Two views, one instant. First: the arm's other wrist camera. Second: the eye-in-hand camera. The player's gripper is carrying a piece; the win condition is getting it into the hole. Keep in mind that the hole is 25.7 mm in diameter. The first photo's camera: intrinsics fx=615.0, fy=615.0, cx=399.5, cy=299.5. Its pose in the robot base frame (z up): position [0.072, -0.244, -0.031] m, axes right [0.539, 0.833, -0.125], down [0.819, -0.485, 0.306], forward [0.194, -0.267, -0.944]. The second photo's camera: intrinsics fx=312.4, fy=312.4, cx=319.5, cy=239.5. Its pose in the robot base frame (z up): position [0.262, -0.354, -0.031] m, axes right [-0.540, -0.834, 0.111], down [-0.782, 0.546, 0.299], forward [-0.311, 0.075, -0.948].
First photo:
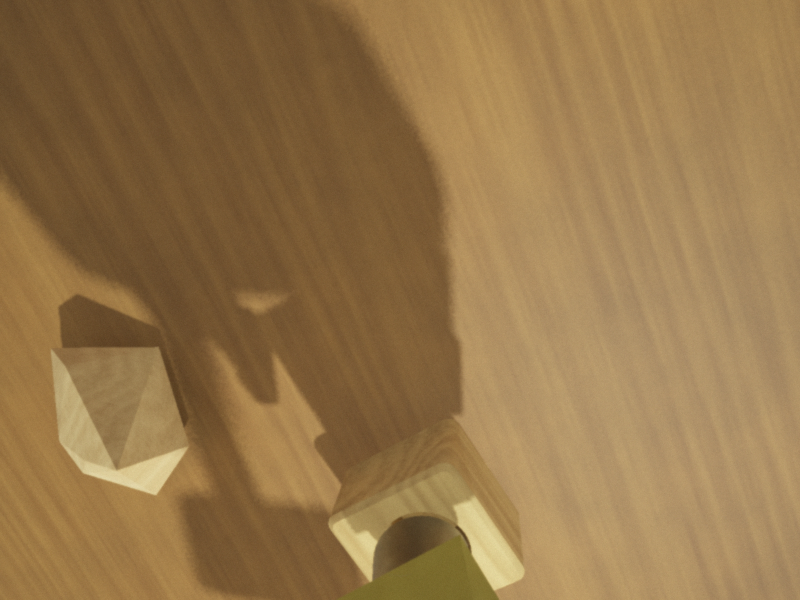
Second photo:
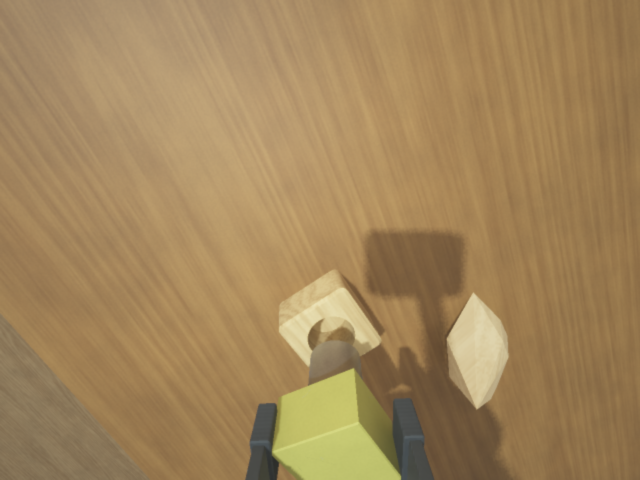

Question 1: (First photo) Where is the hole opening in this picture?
[425, 550]

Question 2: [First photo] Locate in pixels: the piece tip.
[421, 556]

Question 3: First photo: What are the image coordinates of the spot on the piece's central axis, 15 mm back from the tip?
[424, 594]

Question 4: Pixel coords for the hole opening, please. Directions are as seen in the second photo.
[331, 337]

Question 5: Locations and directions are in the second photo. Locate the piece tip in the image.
[335, 357]

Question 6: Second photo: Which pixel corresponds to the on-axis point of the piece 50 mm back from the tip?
[337, 461]

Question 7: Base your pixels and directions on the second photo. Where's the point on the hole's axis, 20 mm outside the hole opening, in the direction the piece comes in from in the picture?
[337, 363]

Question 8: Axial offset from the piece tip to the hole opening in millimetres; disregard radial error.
8.9 mm

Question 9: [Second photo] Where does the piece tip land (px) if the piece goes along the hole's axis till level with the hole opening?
[332, 346]

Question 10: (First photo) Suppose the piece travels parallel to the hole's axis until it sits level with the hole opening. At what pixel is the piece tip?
[424, 534]

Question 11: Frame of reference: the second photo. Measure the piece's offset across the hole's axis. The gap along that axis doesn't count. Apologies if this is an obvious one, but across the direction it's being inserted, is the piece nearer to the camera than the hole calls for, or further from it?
further

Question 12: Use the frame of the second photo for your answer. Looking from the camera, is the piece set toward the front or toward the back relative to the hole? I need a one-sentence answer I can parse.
It is set toward the back.

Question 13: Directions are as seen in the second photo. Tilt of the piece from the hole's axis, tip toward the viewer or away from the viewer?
toward

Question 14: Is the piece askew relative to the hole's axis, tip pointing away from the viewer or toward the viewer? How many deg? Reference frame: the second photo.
toward, 6°

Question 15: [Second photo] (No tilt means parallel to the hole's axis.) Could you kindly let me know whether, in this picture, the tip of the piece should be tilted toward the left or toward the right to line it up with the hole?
The tip should be tilted toward the left.

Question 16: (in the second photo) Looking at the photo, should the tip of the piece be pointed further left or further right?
It should be pointed further left.

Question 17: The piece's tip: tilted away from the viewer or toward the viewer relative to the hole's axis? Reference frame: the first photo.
away

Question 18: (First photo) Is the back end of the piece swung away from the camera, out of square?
No

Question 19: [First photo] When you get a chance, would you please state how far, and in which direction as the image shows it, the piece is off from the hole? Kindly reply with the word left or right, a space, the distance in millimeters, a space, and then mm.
left 1.0 mm

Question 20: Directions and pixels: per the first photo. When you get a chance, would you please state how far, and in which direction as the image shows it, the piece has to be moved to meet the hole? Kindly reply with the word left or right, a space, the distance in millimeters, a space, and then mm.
right 1.0 mm

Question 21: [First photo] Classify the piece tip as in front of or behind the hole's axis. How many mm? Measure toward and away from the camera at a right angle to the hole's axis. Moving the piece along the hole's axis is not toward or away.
in front, 5.5 mm

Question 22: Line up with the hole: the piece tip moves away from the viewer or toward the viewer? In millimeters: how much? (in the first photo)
away, 5.5 mm
